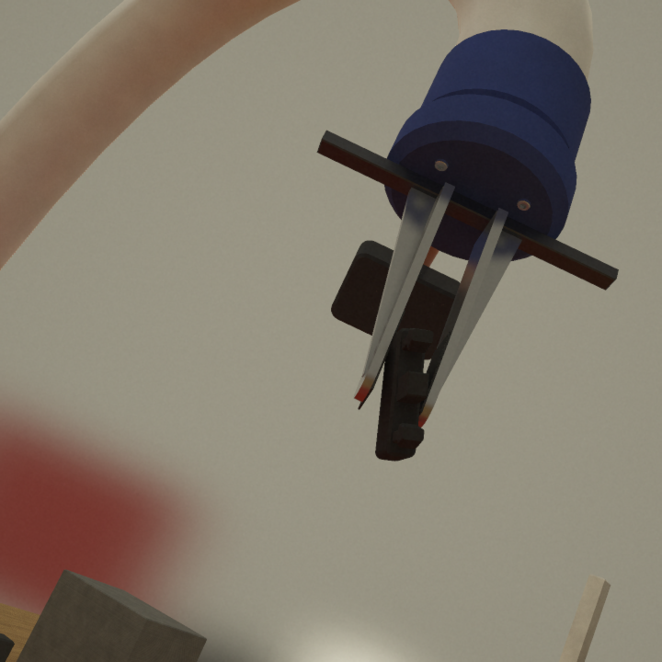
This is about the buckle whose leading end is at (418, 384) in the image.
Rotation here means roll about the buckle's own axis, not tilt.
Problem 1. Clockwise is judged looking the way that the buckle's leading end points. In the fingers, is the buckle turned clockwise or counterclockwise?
Clockwise
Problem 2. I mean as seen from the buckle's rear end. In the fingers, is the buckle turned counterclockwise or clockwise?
Clockwise
